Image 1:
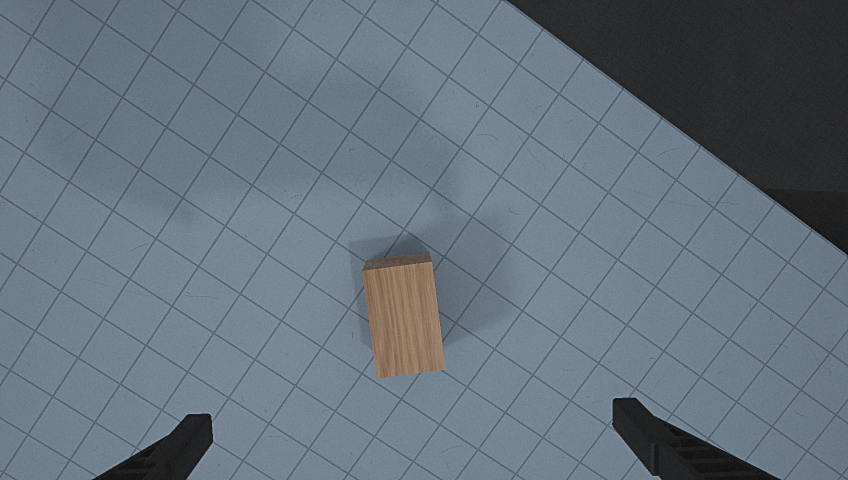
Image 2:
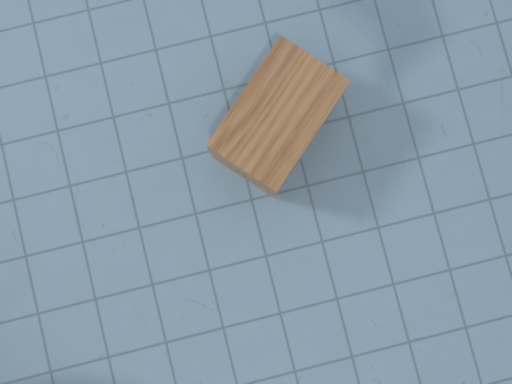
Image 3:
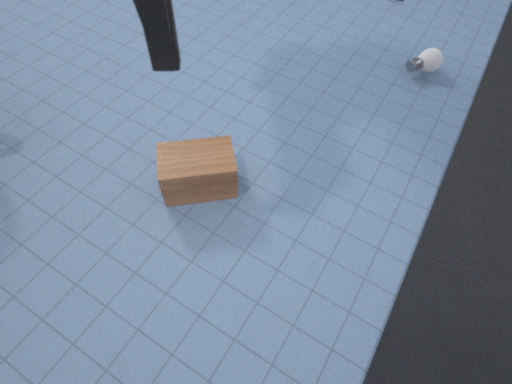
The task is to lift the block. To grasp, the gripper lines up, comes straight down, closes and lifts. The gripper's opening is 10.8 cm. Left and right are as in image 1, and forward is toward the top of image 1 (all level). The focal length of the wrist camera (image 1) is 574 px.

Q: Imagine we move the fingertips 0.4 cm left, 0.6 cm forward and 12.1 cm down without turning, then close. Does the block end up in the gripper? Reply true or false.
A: true

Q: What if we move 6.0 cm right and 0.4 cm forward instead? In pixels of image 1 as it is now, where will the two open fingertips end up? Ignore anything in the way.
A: [434, 412] and [826, 397]

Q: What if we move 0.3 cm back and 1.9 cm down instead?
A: [234, 411] and [589, 397]

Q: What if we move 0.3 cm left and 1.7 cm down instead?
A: [220, 403] and [581, 390]

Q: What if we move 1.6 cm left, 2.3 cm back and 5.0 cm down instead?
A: [215, 428] and [515, 416]

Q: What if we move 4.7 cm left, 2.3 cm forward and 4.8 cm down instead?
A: [119, 303] and [433, 293]
